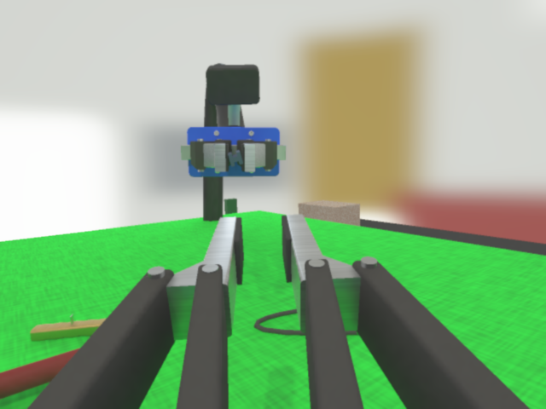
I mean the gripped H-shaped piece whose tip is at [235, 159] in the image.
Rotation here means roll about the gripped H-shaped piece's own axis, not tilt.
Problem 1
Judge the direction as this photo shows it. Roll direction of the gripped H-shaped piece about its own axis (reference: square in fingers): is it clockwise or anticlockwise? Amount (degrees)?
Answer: Anticlockwise, 14.4 degrees
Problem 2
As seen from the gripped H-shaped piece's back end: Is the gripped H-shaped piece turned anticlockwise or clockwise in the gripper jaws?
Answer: Clockwise
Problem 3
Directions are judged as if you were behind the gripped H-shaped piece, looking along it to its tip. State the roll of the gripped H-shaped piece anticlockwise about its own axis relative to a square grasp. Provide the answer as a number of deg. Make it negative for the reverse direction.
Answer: -14.4
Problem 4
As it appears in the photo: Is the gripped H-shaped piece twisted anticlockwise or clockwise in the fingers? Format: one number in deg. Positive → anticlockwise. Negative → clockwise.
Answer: 14.4
